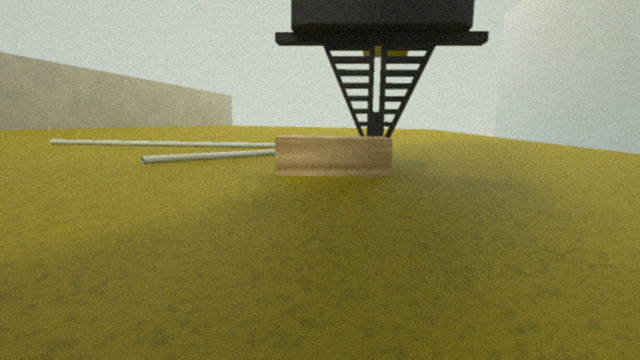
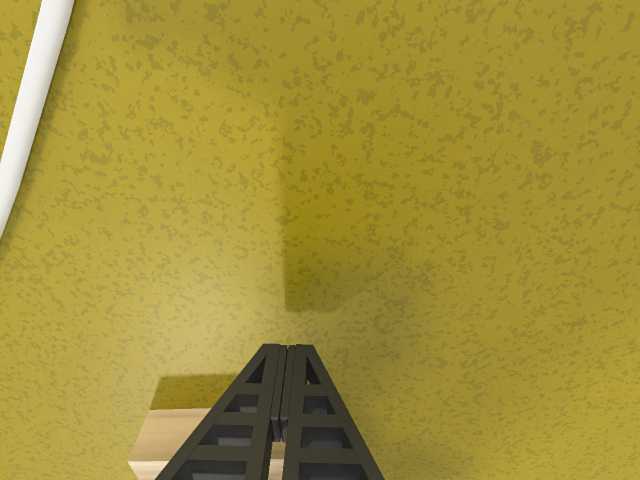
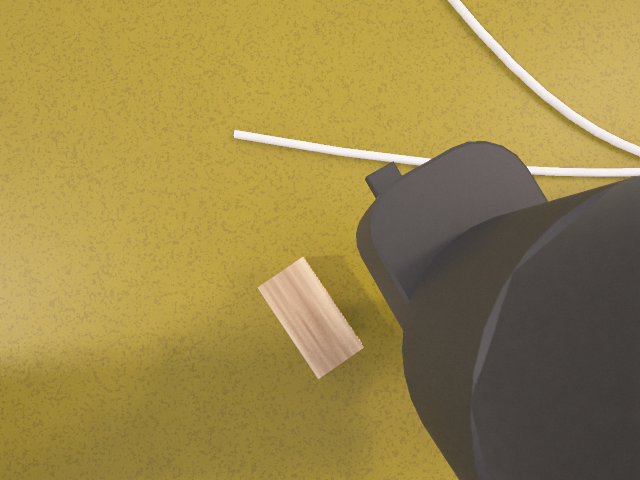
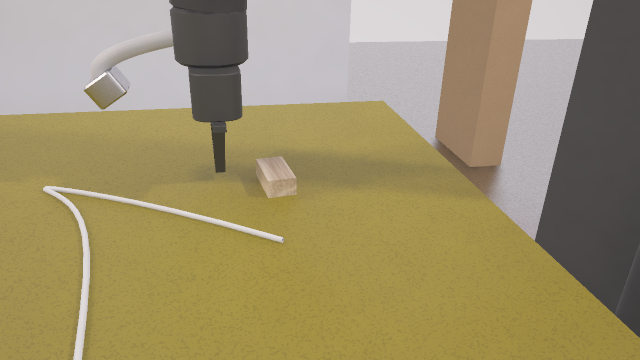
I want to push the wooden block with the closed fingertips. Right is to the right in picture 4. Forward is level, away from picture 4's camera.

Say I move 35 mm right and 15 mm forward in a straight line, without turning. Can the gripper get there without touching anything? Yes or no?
No
